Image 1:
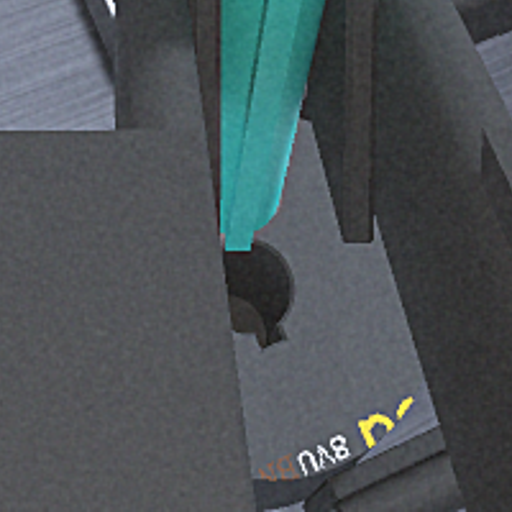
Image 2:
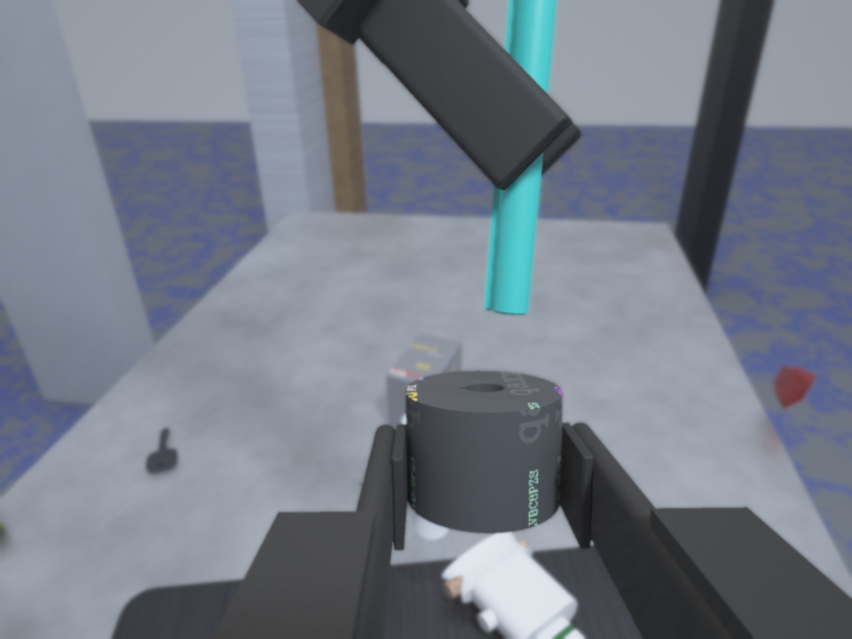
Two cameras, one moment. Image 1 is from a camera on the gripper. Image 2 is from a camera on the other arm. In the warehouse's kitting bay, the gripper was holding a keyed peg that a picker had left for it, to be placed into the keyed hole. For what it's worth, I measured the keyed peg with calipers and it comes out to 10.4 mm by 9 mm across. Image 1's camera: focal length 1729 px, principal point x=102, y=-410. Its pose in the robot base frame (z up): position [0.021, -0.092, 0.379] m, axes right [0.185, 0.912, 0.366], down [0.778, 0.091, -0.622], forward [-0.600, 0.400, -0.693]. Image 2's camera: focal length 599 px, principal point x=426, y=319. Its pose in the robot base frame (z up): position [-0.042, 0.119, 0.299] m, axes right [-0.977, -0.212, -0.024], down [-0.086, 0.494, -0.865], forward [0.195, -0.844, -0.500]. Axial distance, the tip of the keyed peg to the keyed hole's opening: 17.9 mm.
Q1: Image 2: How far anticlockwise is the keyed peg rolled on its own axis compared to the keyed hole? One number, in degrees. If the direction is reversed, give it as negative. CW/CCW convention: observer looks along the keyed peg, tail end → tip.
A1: -22.1

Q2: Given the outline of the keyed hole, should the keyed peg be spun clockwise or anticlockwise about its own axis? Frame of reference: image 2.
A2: Anticlockwise

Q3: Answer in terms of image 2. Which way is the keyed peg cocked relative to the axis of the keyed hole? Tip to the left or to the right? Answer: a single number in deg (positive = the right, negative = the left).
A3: -4.3

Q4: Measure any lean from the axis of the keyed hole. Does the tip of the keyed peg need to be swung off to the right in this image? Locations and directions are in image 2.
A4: Yes.

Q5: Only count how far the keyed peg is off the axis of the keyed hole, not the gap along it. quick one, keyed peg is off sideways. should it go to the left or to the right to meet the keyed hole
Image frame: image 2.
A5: to the left

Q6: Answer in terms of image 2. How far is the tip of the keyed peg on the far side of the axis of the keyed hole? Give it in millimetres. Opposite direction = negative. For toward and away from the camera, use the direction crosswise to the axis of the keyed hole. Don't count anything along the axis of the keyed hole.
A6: 1

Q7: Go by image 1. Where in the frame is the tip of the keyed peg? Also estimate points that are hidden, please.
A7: x=234, y=191

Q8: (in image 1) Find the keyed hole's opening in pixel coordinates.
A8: x=247, y=287

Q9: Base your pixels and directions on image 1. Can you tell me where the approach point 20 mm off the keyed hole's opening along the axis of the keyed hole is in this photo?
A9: x=267, y=240

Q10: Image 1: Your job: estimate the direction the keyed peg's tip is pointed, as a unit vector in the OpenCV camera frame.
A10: [0.00, 0.62, 0.79]

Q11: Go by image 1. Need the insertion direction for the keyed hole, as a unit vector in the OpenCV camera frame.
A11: [-0.03, 0.56, 0.83]

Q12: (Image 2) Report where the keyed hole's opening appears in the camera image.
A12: x=484, y=386

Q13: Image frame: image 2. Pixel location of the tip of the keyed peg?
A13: x=509, y=312

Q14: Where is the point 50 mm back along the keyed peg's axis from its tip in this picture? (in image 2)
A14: x=528, y=92

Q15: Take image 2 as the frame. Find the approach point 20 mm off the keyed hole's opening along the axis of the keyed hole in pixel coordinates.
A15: x=484, y=304

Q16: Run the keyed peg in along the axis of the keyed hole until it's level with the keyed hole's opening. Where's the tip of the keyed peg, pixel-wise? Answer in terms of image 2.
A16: x=508, y=385

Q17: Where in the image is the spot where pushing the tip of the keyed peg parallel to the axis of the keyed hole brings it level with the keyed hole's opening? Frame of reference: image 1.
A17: x=219, y=236
